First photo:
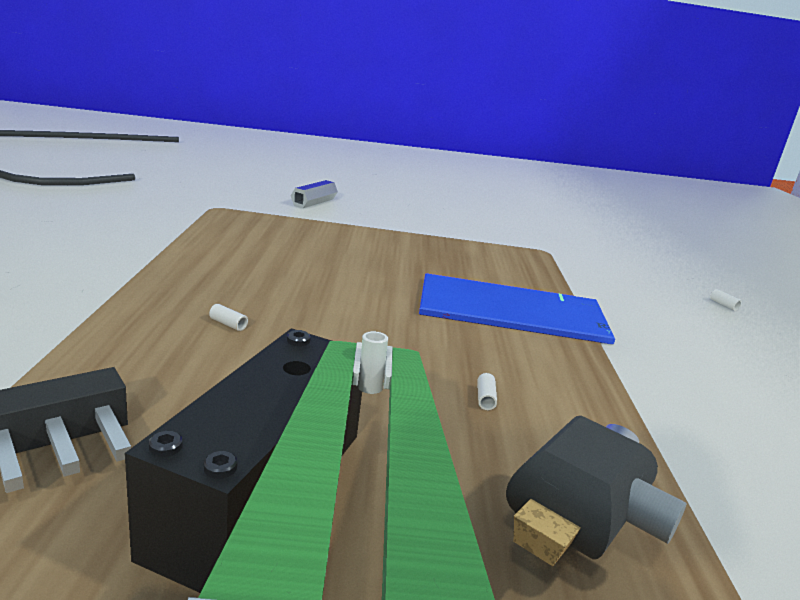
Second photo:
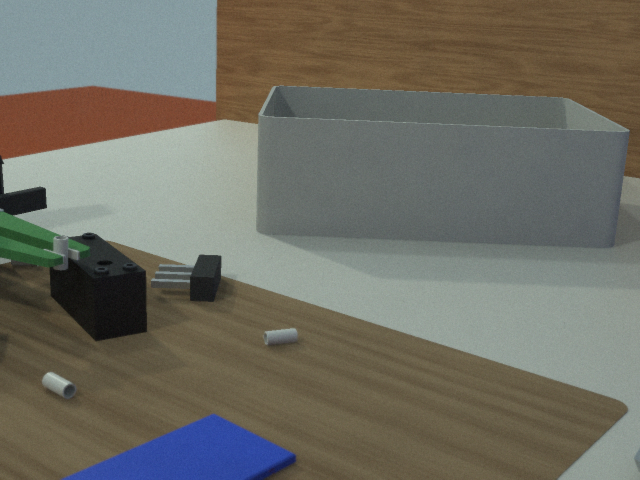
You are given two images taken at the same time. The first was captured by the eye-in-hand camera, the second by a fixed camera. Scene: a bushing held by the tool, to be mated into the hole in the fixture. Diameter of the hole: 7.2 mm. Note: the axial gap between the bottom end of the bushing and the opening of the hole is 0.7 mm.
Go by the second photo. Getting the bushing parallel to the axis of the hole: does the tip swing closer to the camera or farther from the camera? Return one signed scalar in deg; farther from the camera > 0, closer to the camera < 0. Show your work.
If it were straight, the bushing would be seen about 72° from end-on
It's seen about 71° from end-on
Its rear end leans 72 - 71 = 1° closer to the camera, so its tip points farther from the camera
Final answer: -1

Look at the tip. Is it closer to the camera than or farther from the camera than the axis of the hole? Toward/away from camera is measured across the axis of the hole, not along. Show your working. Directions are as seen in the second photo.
The second photo: tip at (60, 267), hole at (104, 262)
The first photo: tip at (370, 387), hole at (296, 368)
Let g be the gap along the axis, d the offset away from the second photo's camera, and s the offset to the right in the second photo
s ≈ -19.3 mm
In the second photo it looks -1.6 mm out along the axis: 0.95 g + 0.31 d + 0.01 s = -1.6
In the first photo it looks 18.6 mm across the axis (right is positive): -0.71 d - 0.7 s = 18.6
Solving: g = 0.9 mm, d = -7.2 mm
Final answer: Closer
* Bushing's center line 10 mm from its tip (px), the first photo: (373, 351)
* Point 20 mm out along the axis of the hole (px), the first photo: (301, 298)
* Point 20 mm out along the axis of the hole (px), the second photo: (103, 220)
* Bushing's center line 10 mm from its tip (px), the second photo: (60, 246)
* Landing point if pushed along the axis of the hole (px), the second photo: (60, 269)
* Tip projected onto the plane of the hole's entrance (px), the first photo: (370, 390)

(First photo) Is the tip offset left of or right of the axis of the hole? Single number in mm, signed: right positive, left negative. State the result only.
19.1

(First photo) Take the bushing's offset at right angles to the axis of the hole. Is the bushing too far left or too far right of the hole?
right

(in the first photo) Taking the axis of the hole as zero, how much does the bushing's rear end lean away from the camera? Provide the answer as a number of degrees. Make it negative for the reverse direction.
3

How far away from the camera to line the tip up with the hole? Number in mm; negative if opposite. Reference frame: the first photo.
7.6

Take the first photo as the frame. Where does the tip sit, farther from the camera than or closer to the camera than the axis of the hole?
Closer
